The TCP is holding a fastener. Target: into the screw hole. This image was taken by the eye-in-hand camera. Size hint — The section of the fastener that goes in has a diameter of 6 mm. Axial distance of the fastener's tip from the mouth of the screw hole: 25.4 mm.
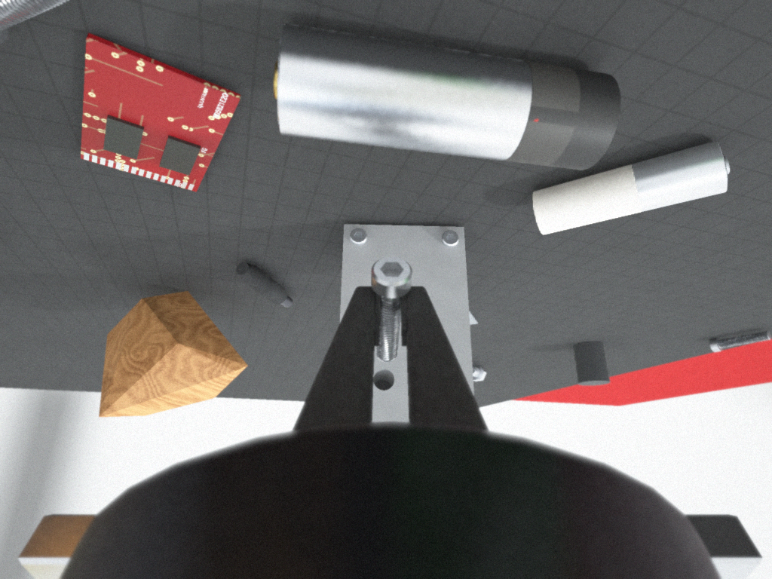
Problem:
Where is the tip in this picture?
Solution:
(386, 354)

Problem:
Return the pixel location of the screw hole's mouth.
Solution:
(383, 379)

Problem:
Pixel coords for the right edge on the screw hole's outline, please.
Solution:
(394, 379)

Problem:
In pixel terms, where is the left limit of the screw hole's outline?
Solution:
(373, 379)

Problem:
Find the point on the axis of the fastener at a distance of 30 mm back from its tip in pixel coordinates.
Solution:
(391, 278)

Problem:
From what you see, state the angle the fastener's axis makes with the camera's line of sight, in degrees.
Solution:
35°

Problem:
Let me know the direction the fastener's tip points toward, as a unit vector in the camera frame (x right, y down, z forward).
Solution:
[-0.04, 0.68, 0.74]

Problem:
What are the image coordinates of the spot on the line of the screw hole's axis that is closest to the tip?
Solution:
(386, 362)

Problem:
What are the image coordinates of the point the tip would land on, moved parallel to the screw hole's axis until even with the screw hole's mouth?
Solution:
(383, 372)

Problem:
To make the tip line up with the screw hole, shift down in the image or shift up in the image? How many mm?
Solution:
down, 2.5 mm

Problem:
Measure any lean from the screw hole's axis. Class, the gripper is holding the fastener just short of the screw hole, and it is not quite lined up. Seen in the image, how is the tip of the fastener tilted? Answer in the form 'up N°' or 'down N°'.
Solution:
down 22°

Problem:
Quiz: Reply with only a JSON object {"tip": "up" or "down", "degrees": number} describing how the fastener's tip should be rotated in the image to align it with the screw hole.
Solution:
{"tip": "up", "degrees": 22}
